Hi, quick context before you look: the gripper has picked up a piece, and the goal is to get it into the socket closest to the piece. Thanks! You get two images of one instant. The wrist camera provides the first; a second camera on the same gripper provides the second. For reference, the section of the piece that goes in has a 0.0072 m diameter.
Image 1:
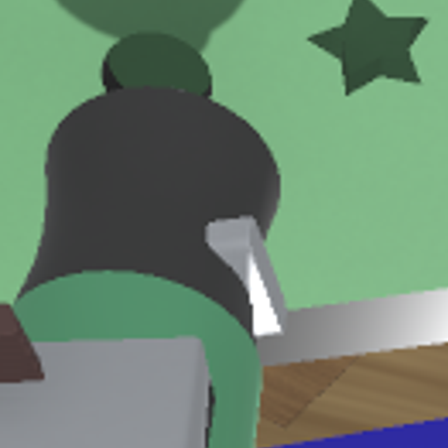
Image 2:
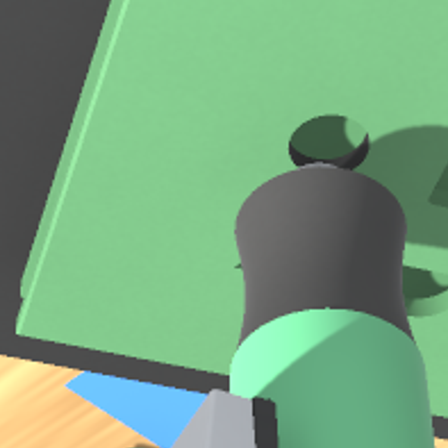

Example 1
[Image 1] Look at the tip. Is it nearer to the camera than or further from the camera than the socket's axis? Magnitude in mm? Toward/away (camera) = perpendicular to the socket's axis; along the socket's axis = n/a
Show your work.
Image 1: tip at (174, 126), socket at (157, 79)
Image 2: tip at (318, 189), socket at (329, 146)
Let g be the gap along the axis, d the offset away from image 1's camera, and s the offset to the right in image 1
s ≈ 1.9 mm
In image 1 it looks 2.9 mm out along the axis: 0.58 g + 0.81 d - 0.01 s = 2.9
In image 2 it looks 4.1 mm out along the axis: 0.66 g - 0.61 d + 0.45 s = 4.1
Solving: g = 5.0 mm, d = 0.1 mm
Final answer: 0.1 mm further
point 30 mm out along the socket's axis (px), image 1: (89, 361)
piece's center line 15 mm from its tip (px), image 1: (147, 269)
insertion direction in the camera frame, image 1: [0.01, -0.71, 0.71]
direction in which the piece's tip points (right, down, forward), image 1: [0.00, -0.74, 0.67]
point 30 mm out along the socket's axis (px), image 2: (359, 382)
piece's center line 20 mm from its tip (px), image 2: (325, 343)
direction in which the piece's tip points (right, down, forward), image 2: [0.04, -0.59, 0.80]
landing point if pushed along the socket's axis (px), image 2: (314, 156)
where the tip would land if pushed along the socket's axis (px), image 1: (182, 86)
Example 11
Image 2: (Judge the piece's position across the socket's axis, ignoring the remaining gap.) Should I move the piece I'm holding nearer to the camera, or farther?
I should move it nearer.
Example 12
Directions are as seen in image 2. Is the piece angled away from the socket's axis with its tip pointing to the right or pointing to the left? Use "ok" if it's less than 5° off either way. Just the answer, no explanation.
ok
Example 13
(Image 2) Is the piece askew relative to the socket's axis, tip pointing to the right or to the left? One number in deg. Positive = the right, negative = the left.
2
